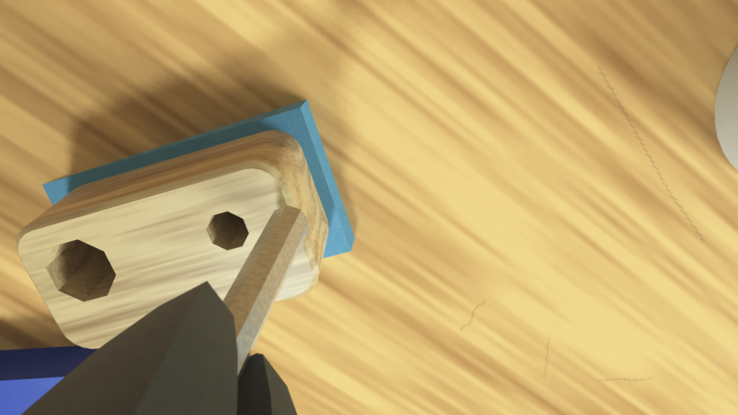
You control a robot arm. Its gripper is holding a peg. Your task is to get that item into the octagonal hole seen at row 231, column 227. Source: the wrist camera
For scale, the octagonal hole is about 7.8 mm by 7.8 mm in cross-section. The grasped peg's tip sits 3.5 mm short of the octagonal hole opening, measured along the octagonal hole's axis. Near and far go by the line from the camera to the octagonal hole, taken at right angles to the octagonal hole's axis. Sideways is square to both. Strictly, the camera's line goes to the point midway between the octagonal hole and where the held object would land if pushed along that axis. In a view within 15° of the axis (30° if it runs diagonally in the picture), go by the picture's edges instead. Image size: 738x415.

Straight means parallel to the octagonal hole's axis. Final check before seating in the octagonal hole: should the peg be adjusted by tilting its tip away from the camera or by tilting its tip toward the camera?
It should be adjusted by tilting its tip 11° away from the camera.

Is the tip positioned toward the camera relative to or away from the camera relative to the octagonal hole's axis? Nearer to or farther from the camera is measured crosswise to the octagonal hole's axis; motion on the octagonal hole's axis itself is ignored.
Toward

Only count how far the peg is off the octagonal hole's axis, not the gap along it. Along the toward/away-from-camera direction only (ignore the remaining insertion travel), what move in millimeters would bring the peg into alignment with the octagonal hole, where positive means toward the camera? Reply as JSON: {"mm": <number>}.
{"mm": -9.4}

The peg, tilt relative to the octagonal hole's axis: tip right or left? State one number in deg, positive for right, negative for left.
3

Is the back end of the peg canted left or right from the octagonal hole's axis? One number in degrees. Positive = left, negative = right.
3
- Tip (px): (290, 221)
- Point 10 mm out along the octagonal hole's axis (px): (213, 254)
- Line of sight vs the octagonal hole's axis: 29°
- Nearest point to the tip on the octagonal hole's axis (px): (222, 238)
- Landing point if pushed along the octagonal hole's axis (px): (293, 213)
